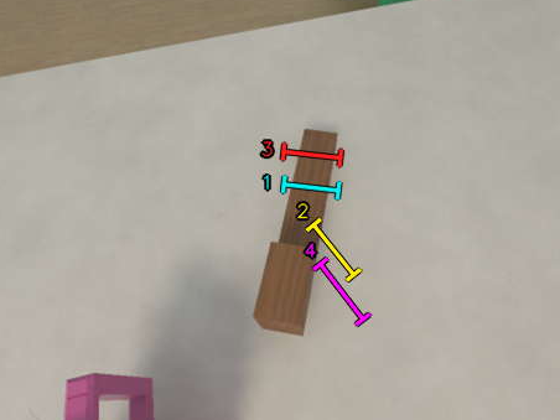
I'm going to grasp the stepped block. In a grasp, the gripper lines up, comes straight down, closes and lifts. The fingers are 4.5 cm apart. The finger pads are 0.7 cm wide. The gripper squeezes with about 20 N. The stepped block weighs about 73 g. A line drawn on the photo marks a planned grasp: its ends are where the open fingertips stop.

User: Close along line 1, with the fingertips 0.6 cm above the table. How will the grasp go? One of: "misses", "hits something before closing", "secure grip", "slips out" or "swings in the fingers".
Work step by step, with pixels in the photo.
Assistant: Open fingertips: (283, 184) and (338, 190)
Way in: clear.
The fingers overlap it by 1.1 cm from their tips.
Width at the pads: 2.8 cm
Once gripped, the pads press on it head-on.
Weight: about 73 g
Center of mass: (298, 240), 5.1 cm horizontally from the middle of where it's gripped
The pads can hold that.
Answer: secure grip
